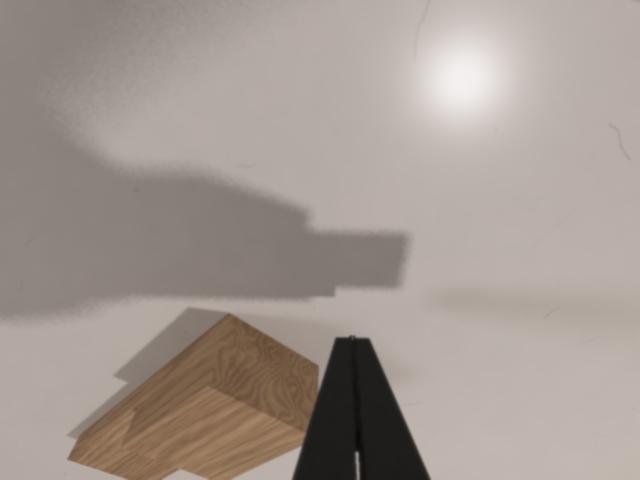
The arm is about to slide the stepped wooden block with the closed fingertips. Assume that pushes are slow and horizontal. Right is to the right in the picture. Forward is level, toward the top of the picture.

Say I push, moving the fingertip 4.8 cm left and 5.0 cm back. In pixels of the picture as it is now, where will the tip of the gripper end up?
(235, 416)

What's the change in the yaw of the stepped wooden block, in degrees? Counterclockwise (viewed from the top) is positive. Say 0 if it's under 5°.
0

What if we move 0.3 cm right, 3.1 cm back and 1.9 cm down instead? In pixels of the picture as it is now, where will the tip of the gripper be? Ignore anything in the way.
(352, 354)

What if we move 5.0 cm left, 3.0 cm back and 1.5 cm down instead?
(232, 358)

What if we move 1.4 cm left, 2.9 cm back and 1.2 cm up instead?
(312, 420)

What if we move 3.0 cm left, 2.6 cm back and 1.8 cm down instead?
(278, 347)
